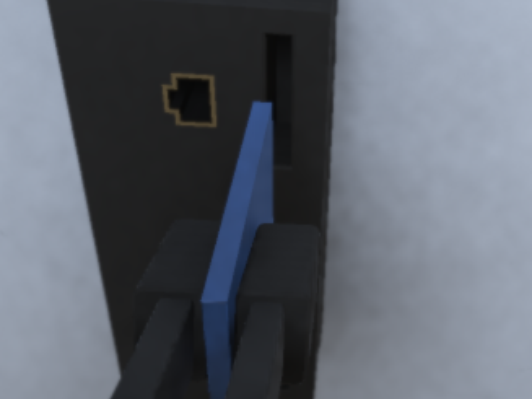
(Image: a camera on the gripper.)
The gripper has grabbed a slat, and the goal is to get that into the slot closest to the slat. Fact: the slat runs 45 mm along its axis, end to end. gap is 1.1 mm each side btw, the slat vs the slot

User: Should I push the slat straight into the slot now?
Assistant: Yes. It's lined up and straight, so push it straight in.

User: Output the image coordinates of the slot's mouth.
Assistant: (278, 105)

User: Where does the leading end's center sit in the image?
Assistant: (264, 171)

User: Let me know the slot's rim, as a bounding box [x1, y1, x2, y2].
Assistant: [265, 35, 291, 167]

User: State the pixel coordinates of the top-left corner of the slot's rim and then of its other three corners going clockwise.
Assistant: (265, 35), (291, 37), (290, 167), (266, 166)

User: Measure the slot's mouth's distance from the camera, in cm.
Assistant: 16.2 cm

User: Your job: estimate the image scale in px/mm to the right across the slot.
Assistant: 4.5

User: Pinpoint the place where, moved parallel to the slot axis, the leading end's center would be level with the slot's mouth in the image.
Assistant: (278, 105)

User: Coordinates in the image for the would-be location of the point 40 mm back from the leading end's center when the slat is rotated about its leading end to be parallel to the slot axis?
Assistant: (225, 347)
